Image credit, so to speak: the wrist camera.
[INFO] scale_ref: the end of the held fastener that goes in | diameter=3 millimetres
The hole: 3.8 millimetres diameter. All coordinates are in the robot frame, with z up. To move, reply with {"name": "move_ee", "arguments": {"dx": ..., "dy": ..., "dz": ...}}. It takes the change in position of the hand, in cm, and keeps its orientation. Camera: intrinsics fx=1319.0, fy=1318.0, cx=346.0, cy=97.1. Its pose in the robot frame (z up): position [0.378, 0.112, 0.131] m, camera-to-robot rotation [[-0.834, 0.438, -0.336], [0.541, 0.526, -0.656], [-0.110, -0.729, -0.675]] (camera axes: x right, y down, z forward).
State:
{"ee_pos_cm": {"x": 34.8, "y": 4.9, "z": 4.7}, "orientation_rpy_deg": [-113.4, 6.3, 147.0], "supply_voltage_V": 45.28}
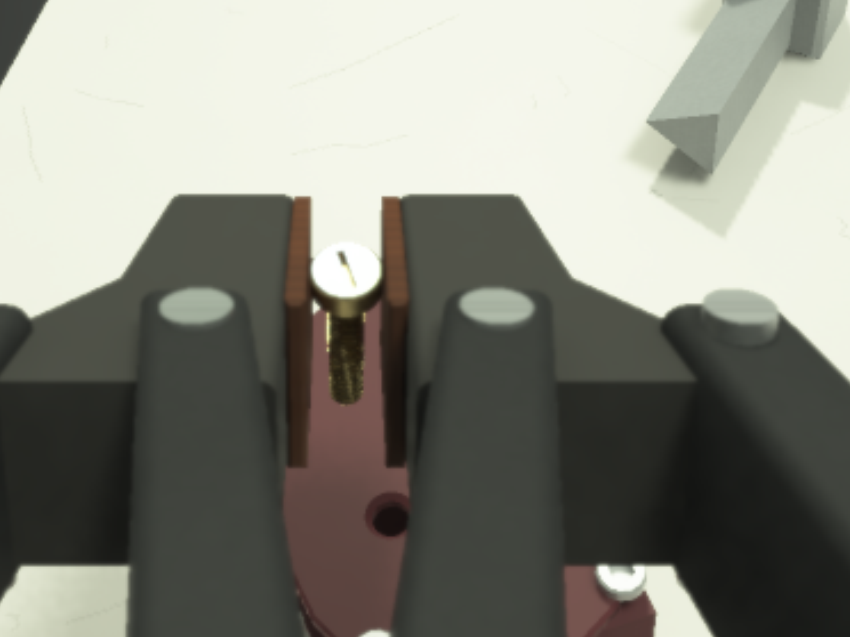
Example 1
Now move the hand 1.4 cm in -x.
{"name": "move_ee", "arguments": {"dx": -1.4, "dy": 0.0, "dz": 0.0}}
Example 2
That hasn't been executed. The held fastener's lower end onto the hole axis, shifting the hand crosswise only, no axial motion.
{"name": "move_ee", "arguments": {"dx": -0.2, "dy": 0.0, "dz": 0.0}}
